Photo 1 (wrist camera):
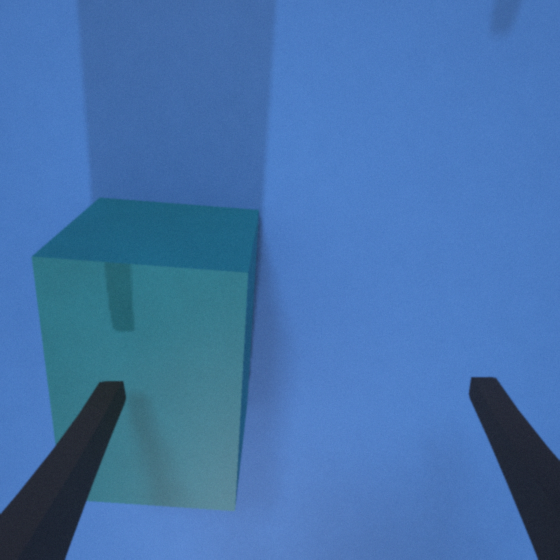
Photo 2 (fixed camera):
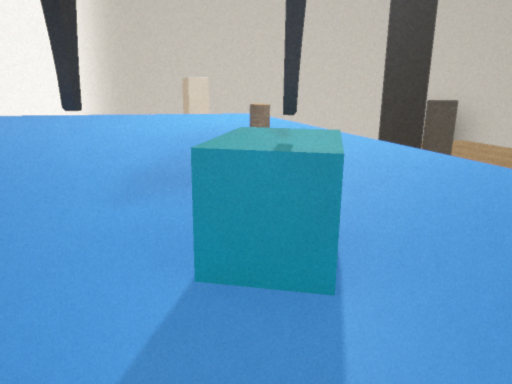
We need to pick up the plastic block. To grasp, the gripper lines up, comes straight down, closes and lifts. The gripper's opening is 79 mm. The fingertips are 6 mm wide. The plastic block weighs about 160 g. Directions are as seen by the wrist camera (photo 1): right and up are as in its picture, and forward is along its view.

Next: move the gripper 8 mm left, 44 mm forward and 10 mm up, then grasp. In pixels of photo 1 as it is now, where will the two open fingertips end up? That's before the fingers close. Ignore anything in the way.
[139, 329] and [392, 325]

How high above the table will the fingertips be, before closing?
13 mm

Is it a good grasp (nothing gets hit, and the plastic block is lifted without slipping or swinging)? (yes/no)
no

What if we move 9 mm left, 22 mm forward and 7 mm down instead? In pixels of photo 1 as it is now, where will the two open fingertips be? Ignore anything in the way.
[115, 399] and [407, 396]

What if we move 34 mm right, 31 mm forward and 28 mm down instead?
[272, 462] and [549, 460]

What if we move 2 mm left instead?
[116, 389] and [461, 385]

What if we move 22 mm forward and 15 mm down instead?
[148, 427] and [440, 424]

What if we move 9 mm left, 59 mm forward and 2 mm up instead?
[147, 347] and [379, 344]

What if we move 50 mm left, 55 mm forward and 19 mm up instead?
[21, 297] and [258, 294]

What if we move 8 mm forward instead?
[134, 382] and [458, 378]
